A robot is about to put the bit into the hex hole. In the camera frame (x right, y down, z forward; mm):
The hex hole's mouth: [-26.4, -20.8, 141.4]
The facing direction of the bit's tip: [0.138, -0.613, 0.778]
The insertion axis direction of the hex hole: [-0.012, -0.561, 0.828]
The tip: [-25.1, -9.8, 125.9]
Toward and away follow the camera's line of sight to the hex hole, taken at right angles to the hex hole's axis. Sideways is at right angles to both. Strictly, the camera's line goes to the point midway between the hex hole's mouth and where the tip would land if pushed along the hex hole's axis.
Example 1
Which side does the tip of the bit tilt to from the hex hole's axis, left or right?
right
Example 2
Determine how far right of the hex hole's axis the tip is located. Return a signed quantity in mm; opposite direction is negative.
+1
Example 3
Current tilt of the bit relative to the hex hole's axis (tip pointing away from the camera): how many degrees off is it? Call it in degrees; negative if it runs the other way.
-7
